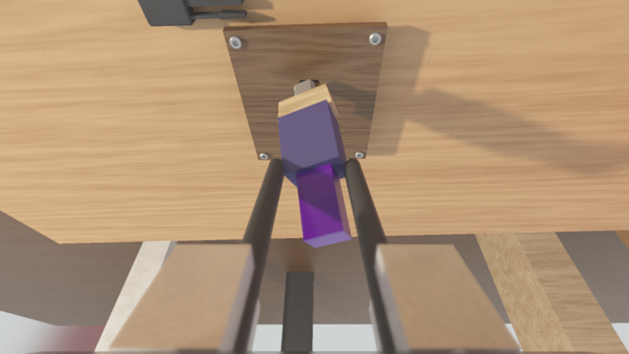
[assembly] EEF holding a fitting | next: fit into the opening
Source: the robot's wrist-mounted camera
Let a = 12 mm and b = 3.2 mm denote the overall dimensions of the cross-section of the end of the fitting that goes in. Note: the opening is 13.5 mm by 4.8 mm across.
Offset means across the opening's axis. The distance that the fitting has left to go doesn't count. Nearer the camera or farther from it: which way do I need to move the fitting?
Farther from it.
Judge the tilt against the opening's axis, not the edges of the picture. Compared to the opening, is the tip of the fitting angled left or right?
Left.
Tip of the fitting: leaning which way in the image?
Left
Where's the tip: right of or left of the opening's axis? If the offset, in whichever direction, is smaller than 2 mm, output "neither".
left
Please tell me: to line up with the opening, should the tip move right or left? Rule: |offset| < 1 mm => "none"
right
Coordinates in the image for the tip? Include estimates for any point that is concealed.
[303, 84]
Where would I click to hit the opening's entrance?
[309, 83]
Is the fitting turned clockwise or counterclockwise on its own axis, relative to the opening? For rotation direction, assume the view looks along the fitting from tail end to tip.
counterclockwise
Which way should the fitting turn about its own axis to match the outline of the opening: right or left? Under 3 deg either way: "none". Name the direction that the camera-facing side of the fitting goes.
right
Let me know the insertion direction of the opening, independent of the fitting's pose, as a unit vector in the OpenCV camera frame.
[0.01, -0.77, 0.64]
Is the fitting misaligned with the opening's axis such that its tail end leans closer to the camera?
no
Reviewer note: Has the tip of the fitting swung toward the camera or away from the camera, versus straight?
The tip has swung 9° toward the camera.
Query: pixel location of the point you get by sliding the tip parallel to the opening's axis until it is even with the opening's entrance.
[303, 77]
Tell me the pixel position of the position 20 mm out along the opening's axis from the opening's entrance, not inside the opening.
[308, 104]
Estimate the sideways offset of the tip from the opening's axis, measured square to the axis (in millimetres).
4.8 mm
